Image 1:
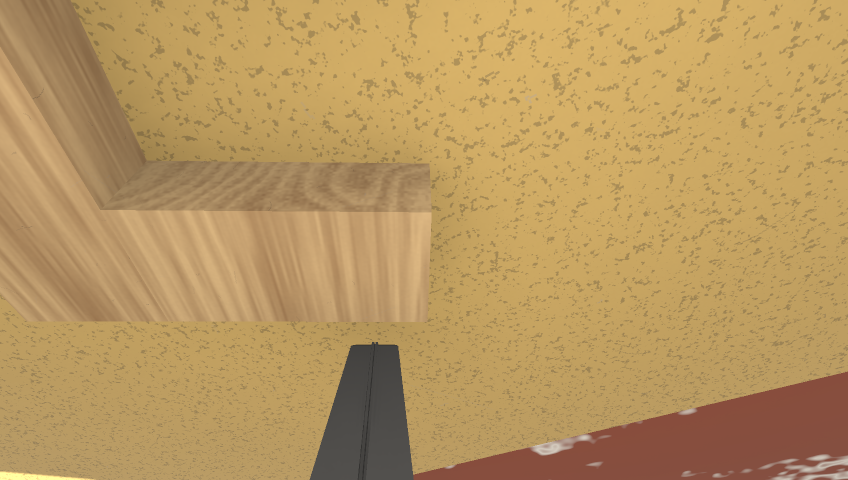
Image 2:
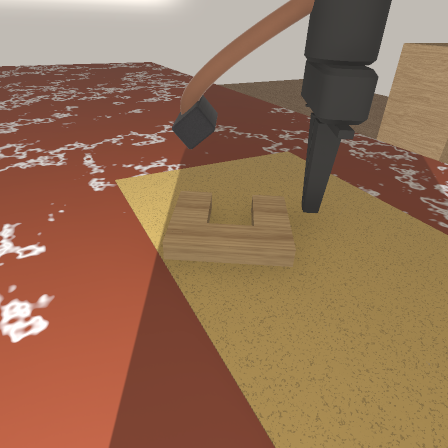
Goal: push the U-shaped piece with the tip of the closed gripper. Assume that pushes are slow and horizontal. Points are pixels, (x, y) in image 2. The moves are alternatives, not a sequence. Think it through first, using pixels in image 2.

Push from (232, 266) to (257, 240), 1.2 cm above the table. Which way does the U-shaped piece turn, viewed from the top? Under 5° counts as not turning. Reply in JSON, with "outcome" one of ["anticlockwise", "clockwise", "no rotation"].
Center of mass: (230, 227)
Looking along the push, its line passes 3.0 cm right of the center of mass.
Pushing on the right turns it counterclockwise.
Answer: {"outcome": "anticlockwise"}

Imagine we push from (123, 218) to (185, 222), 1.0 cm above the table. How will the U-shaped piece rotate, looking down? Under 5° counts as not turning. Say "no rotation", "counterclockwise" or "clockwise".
Center of mass: (230, 227)
Looking along the push, its line passes 0.1 cm left of the center of mass.
That leaves almost no lever to turn it.
Answer: no rotation

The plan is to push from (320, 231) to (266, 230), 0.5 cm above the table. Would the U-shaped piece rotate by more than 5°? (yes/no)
Center of mass: (230, 227)
The line of the push goes through the center of mass.
That leaves almost no lever to turn it.
Answer: no

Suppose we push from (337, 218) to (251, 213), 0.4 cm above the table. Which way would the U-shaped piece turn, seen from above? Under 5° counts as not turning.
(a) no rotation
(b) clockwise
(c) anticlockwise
Center of mass: (230, 227)
Looking along the push, its line passes 3.2 cm right of the center of mass.
Pushing on the right turns it counterclockwise.
Answer: c

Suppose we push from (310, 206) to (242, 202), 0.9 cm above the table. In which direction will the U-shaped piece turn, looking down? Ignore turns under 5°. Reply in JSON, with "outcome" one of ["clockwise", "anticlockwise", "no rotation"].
Center of mass: (230, 227)
Looking along the push, its line passes 4.4 cm right of the center of mass.
Pushing on the right turns it counterclockwise.
Answer: {"outcome": "anticlockwise"}

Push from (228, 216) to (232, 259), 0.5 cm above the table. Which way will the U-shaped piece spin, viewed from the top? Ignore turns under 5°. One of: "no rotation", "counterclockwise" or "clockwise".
Center of mass: (230, 227)
The line of the push goes through the center of mass.
That leaves almost no lever to turn it.
Answer: no rotation

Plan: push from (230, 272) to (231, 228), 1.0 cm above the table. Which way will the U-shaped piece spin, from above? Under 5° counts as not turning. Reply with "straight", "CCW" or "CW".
Center of mass: (230, 227)
Looking along the push, its line passes 0.1 cm right of the center of mass.
That leaves almost no lever to turn it.
Answer: straight

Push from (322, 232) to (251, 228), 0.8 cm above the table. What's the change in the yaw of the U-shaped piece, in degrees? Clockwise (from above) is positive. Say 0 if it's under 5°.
Center of mass: (230, 227)
The line of the push goes through the center of mass.
That leaves almost no lever to turn it.
Answer: 0
